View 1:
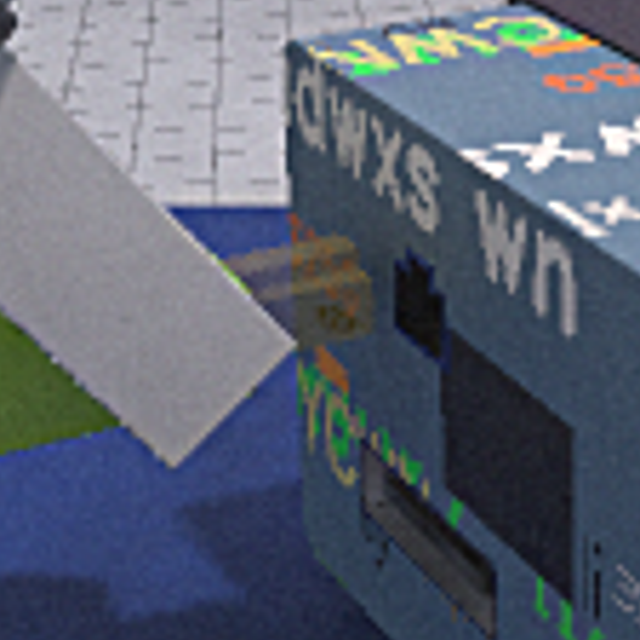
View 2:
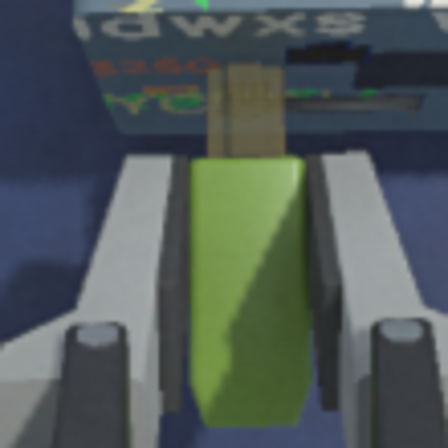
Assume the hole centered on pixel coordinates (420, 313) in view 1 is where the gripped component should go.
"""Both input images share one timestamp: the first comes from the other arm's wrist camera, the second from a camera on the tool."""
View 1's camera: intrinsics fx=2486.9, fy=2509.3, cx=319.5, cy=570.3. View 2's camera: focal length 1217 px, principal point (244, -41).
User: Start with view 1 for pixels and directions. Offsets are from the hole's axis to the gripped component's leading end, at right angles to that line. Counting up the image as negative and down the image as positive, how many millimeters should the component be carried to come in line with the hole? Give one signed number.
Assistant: +4 mm
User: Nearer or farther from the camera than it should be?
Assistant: farther
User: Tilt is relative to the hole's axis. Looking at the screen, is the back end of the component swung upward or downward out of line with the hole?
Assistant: downward
